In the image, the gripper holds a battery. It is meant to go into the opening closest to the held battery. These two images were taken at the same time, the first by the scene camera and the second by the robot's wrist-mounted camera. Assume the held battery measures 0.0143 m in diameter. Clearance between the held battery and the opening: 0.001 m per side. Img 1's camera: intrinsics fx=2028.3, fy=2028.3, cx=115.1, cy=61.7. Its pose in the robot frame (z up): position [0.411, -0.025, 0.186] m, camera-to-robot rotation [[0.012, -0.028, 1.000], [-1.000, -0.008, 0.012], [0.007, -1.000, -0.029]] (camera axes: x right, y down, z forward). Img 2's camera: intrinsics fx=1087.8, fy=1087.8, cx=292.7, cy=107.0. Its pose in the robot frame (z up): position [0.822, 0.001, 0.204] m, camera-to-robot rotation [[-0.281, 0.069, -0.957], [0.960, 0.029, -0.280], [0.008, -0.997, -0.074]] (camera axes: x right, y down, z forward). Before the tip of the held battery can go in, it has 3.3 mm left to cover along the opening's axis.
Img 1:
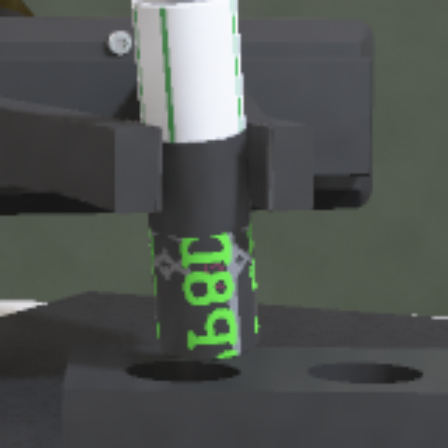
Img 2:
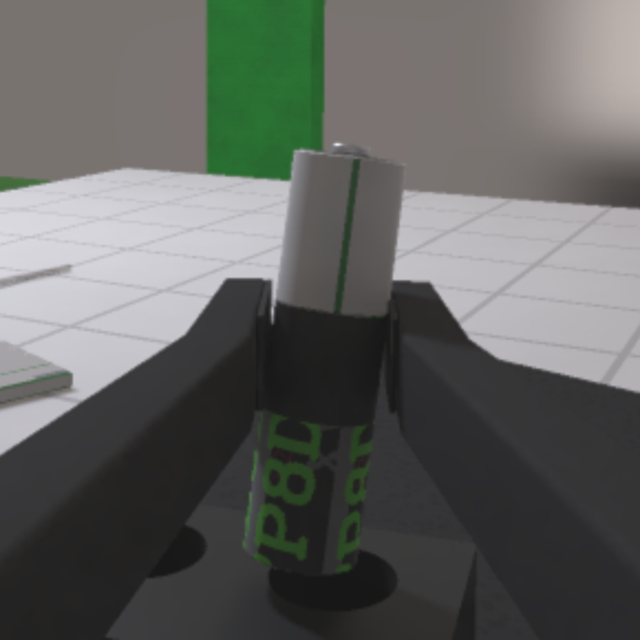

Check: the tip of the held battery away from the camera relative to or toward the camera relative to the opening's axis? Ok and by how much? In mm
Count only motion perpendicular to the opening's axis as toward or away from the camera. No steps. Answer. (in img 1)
away, 2.1 mm

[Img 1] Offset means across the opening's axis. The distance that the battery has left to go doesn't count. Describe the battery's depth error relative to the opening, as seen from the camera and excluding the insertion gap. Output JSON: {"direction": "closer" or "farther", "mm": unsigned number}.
{"direction": "farther", "mm": 2.1}

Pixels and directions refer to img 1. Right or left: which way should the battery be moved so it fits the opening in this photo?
left

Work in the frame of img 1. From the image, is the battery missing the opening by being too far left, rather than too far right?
No

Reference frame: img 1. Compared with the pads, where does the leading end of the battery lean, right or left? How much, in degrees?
right, 7°

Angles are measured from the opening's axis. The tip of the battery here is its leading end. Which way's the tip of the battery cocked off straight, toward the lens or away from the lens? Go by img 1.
Away
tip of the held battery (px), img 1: (208, 345)
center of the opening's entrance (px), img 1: (182, 371)
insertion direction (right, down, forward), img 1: [-0.01, 1.00, 0.03]
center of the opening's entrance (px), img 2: (332, 576)
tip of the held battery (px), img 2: (299, 554)
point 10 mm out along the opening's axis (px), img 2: (333, 499)
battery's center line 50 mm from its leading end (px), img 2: (350, 155)
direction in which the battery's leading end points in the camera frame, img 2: [-0.13, 0.99, -0.05]
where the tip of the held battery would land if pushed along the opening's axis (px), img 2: (299, 579)
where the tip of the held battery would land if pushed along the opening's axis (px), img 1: (208, 368)
